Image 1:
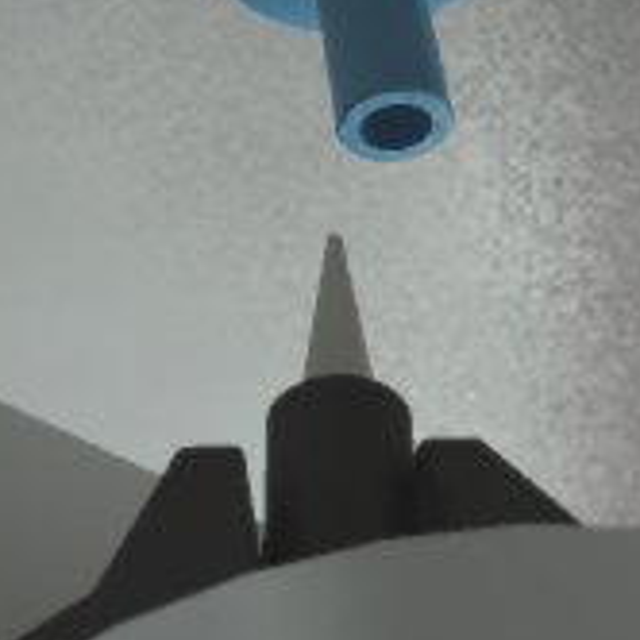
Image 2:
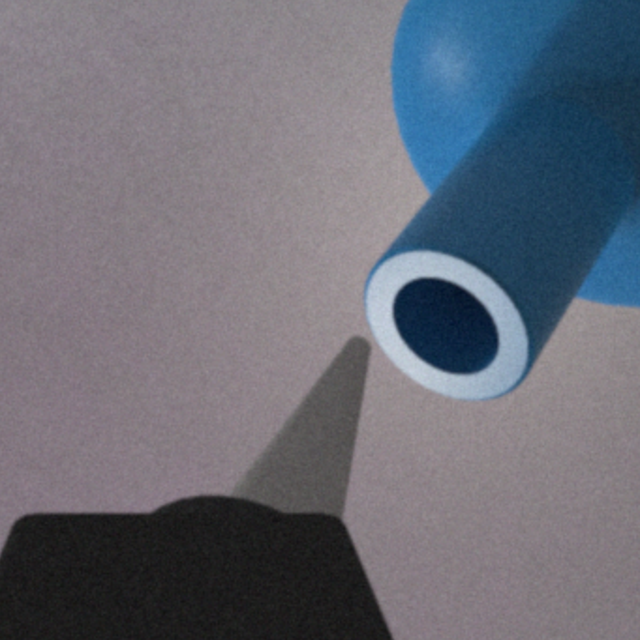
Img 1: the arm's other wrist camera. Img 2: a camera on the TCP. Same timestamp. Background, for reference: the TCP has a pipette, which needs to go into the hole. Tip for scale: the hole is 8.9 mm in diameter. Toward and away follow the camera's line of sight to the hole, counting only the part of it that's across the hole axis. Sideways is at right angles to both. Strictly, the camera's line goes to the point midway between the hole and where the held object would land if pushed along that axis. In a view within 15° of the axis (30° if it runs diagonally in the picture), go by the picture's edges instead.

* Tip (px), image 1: [334, 238]
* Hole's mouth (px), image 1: [395, 127]
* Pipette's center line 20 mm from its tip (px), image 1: [338, 378]
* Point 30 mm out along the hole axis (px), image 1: [433, 350]
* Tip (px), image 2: [359, 346]
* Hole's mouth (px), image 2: [444, 326]
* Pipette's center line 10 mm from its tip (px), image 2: [320, 435]
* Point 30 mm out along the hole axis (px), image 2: [255, 595]
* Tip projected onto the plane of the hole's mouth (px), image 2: [448, 229]
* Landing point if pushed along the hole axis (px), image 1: [319, 130]
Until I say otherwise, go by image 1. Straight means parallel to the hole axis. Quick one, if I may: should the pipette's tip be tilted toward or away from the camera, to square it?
Toward
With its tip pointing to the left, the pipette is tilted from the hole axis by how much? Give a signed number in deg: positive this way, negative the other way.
-3
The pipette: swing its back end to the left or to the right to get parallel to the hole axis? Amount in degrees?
3° right
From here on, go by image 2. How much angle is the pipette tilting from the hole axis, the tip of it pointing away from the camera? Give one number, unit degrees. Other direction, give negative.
10
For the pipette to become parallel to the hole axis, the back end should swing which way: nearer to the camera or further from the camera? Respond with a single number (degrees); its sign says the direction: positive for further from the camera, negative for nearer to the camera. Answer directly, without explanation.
10
